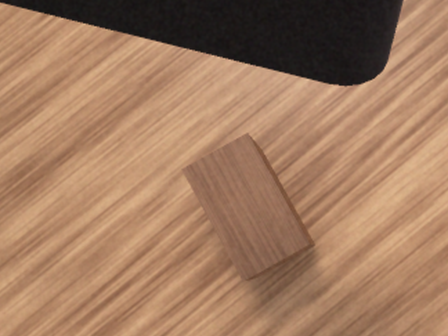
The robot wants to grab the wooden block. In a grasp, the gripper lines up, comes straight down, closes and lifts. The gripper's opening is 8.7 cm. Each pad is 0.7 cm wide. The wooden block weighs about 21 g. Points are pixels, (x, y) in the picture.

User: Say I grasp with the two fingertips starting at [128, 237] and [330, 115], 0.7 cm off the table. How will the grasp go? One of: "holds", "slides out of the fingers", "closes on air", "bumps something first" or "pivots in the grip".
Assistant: holds
